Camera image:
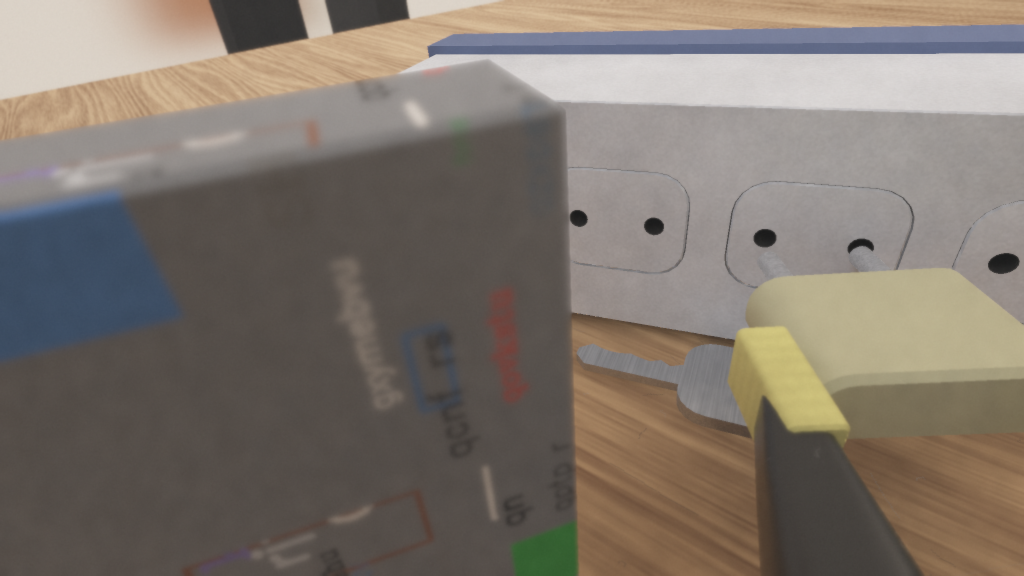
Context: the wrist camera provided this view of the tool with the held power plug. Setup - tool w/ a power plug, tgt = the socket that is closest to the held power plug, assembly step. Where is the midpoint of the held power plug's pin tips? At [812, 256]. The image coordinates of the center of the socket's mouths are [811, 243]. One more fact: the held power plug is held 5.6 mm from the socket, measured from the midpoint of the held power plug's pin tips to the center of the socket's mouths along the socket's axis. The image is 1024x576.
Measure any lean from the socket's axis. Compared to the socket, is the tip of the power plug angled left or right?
Left.
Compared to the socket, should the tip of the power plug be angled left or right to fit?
Right.
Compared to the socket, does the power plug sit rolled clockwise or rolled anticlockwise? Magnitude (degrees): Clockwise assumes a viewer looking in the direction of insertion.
0.1 degrees clockwise
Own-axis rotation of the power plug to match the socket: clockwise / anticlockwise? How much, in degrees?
0.1 degrees anticlockwise
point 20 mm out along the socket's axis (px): [814, 293]
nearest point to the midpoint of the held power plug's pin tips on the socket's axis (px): [812, 256]
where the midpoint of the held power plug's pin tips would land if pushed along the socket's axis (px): [811, 243]
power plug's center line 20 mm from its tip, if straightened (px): [815, 311]
